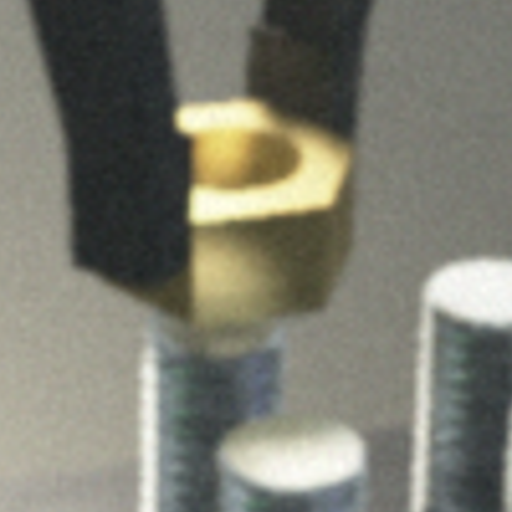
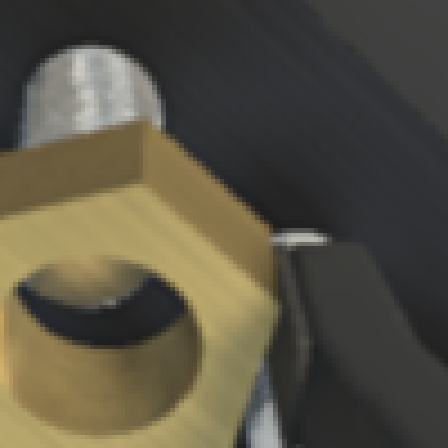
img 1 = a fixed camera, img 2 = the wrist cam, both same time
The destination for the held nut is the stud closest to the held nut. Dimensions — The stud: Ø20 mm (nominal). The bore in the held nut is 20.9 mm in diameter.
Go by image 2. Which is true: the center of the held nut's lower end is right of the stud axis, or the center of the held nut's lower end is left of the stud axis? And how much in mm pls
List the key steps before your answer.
Leading end at (104, 268), stud at (84, 235)
Gap along the axis ≈ 7.9 mm
Pushed straight on, it lands at (105, 236)
Its miss has a component of 20.8 px right
Scale that way ≈ 8.74 px/mm
Offset = 20.8 / 8.74 = 2.4 mm
=> 2.4 mm right
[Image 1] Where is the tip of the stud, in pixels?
(217, 322)
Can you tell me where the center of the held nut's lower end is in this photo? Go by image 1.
(228, 266)
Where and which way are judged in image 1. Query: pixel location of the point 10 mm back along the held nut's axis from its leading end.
(228, 203)
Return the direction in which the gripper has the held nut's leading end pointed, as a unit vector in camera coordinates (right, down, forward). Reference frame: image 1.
[-0.06, 0.89, 0.46]
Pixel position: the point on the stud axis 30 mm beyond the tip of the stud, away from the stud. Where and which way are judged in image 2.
(77, 374)
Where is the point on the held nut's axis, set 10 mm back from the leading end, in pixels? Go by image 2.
(100, 314)
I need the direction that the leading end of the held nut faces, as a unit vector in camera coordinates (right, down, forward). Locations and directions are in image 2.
[0.03, -0.38, 0.93]
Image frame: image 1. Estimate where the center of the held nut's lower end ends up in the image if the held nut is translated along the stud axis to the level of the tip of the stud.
(226, 315)
